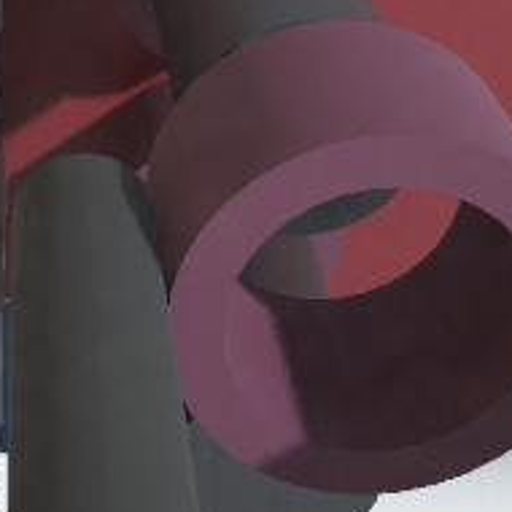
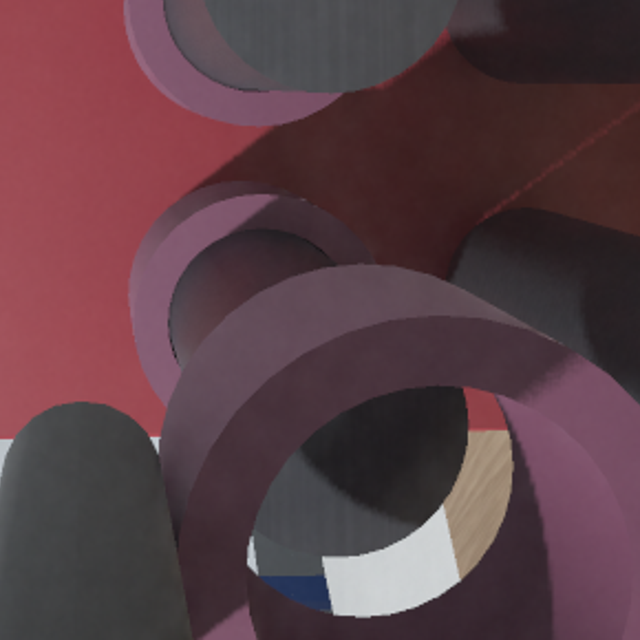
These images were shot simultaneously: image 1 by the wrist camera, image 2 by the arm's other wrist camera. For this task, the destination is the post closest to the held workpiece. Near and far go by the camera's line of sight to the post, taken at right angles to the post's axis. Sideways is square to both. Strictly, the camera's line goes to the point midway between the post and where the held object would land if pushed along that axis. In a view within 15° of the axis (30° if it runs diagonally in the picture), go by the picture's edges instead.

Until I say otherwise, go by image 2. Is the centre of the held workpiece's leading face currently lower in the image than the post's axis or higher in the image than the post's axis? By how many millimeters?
0.2 mm lower
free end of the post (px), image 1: (304, 131)
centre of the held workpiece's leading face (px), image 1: (328, 186)
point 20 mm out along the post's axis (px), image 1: (345, 237)
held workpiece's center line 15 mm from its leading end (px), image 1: (363, 275)
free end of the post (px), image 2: (336, 427)
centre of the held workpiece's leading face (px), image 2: (362, 468)
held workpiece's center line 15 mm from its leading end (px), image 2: (410, 536)
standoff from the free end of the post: 11.3 mm
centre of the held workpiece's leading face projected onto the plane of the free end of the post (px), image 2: (334, 428)
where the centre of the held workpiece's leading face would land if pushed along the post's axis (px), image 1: (306, 130)
